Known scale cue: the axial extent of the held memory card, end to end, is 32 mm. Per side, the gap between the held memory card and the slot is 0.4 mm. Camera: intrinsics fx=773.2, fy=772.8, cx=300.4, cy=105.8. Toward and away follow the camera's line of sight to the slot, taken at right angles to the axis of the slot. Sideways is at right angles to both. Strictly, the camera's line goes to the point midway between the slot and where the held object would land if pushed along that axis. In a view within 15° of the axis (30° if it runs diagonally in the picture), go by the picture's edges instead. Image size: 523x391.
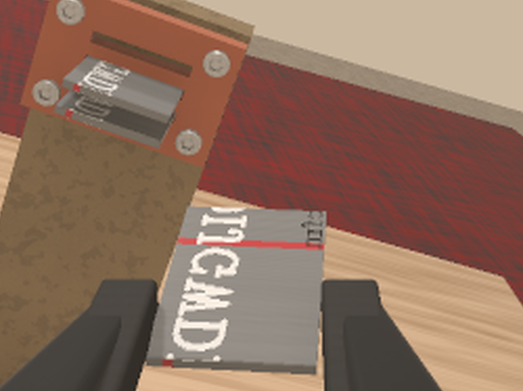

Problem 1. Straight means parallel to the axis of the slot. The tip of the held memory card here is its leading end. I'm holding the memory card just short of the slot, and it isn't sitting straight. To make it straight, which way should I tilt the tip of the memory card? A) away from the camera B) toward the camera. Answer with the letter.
A

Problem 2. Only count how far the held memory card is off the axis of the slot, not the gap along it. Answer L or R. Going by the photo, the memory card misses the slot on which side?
R

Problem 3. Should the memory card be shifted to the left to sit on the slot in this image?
Yes

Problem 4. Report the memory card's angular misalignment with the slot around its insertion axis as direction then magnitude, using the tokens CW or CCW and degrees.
CCW 21

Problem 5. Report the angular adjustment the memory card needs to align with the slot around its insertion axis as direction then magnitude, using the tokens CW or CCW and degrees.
CW 21

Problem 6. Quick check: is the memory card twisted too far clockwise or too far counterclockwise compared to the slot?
counterclockwise
